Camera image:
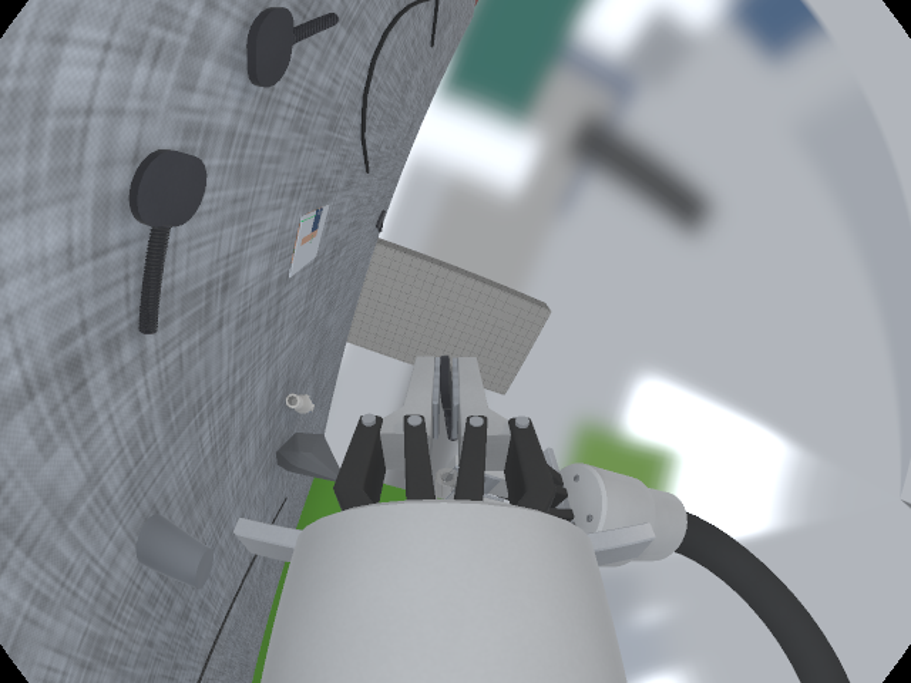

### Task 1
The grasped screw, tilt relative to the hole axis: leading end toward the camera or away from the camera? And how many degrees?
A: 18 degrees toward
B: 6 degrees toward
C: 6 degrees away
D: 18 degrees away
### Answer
C
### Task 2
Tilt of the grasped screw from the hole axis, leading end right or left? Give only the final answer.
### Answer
Right
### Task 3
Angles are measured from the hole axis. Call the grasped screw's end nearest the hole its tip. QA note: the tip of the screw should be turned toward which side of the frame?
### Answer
Left
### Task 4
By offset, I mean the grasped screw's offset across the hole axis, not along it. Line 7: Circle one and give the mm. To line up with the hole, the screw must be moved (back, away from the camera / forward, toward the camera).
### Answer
Forward, toward the camera, 2.1 mm
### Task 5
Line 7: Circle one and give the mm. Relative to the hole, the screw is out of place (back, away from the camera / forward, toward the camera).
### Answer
Back, away from the camera, 2.1 mm
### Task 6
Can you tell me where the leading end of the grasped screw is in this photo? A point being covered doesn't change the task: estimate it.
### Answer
[453, 436]
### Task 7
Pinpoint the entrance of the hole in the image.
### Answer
[447, 476]
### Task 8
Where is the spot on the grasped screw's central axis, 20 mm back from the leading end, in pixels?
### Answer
[449, 409]
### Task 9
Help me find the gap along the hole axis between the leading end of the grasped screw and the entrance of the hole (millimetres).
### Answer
30.3 mm
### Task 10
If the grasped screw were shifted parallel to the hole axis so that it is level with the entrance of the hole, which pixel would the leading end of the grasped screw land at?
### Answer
[452, 473]
